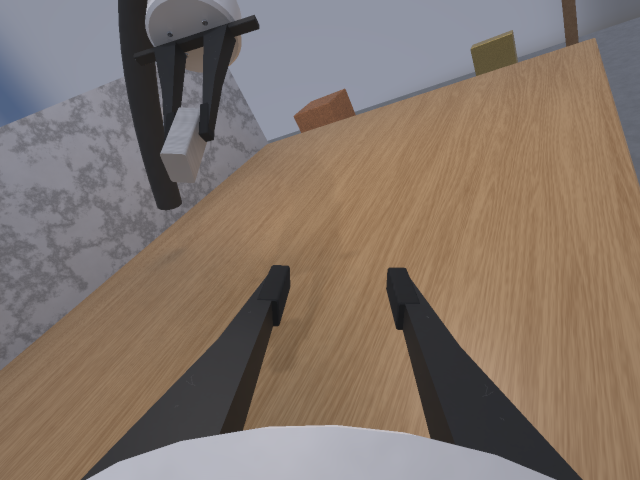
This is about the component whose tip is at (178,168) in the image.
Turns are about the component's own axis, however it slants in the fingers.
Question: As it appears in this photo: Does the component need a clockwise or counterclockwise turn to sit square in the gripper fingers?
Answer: Counterclockwise
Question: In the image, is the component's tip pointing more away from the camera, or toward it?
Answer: Toward
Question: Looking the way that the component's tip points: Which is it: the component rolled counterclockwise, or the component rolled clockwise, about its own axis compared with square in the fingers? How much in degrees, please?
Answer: Counterclockwise, 18°
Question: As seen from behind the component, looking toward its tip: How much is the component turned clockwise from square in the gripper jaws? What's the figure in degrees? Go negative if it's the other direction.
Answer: -18
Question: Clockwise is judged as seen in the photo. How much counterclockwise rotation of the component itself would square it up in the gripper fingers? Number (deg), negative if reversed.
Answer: 18
